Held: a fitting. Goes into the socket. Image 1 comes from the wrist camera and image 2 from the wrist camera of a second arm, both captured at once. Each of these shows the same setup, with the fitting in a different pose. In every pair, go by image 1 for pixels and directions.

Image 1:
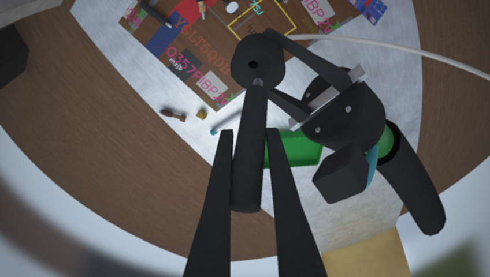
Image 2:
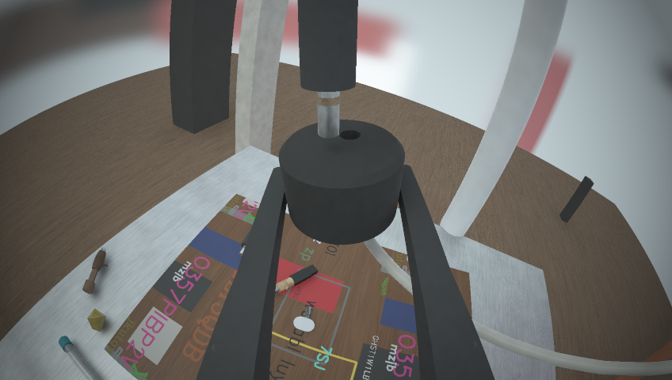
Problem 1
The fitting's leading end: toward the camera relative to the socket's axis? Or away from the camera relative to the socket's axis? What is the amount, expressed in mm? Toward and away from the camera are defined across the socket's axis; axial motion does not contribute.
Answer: Away, 9.2 mm
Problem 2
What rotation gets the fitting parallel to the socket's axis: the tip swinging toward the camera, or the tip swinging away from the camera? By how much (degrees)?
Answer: Toward, 2.4 degrees
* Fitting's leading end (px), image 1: [258, 81]
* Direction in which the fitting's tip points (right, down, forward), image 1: [0.11, -0.76, 0.65]
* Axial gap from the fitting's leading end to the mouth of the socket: 4.6 mm

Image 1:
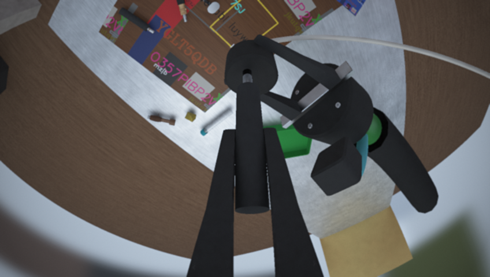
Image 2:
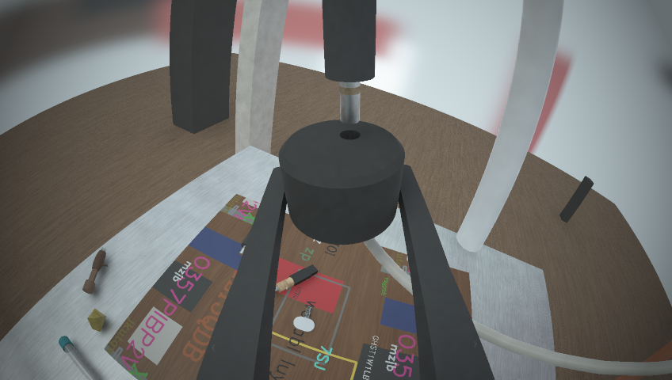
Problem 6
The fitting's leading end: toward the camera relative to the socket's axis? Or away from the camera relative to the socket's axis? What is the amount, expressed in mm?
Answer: 0.0 mm
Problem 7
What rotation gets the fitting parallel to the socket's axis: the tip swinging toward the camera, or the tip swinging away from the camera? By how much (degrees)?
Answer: 0.0 degrees
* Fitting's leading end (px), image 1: [247, 77]
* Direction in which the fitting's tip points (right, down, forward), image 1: [-0.02, -0.81, 0.59]
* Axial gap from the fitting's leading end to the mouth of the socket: 4.7 mm

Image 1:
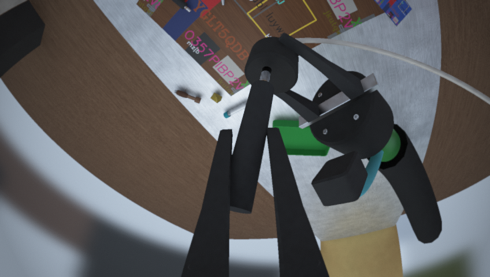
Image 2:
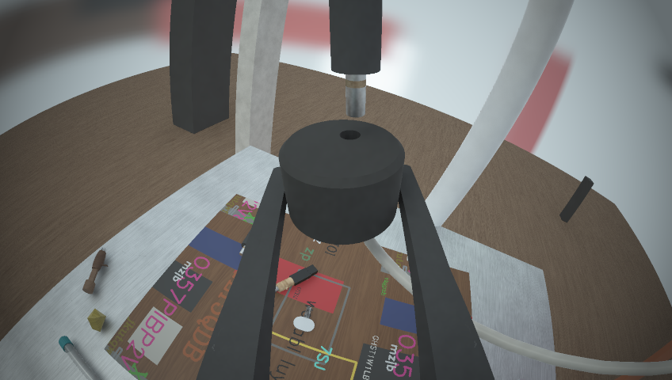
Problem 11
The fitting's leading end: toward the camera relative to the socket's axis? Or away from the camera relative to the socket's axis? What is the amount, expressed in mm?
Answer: Toward, 1.9 mm
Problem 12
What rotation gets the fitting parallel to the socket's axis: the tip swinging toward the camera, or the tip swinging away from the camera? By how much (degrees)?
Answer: 0.0 degrees
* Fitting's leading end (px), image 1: [265, 73]
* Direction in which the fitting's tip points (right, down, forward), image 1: [0.20, -0.83, 0.51]
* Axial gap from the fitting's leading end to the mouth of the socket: 6.3 mm
